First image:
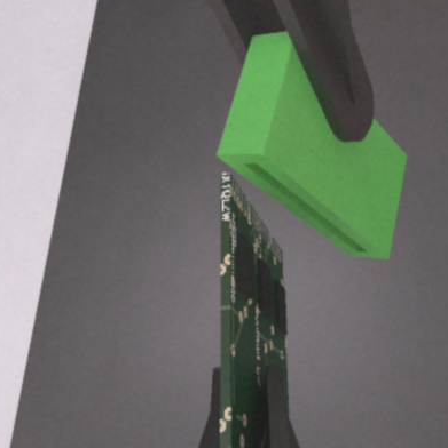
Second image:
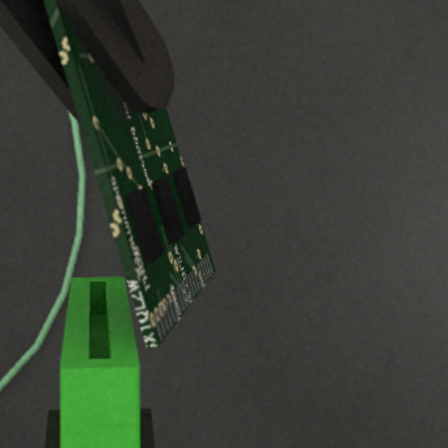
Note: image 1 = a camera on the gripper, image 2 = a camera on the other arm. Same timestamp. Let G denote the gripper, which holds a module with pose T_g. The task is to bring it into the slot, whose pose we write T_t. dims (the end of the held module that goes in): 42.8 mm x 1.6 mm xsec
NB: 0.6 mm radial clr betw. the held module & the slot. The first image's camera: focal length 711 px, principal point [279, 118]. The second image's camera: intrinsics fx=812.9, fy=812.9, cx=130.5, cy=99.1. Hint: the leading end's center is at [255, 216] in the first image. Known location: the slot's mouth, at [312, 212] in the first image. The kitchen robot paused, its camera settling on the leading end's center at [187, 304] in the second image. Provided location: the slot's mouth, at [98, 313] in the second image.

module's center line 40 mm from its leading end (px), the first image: [260, 431]
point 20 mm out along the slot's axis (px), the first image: [288, 317]
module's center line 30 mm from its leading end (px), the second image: [131, 119]
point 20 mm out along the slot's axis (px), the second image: [97, 182]
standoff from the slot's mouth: 0.8 mm
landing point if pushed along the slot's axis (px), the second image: [187, 310]
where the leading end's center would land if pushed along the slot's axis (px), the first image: [256, 212]
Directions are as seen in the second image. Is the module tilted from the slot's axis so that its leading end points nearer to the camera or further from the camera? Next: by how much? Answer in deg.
nearer, 3°
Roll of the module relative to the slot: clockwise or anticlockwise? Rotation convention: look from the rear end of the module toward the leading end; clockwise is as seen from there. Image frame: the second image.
clockwise
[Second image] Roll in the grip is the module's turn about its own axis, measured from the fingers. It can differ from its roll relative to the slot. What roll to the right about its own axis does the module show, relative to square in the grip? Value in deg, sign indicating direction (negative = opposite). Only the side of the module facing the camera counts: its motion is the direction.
+15
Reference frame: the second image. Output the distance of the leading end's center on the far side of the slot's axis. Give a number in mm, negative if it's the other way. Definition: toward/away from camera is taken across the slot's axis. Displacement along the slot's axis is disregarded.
+1.7
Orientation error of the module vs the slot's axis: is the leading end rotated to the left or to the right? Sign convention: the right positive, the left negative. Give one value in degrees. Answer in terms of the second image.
+16
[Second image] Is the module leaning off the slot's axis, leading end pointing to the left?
no
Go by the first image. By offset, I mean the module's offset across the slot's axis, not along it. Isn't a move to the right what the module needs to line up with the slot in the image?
Yes
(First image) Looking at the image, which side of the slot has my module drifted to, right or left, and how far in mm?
Left, 10.6 mm
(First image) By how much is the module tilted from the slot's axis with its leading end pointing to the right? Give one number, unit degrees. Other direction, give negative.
-15
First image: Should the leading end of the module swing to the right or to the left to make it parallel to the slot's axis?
right
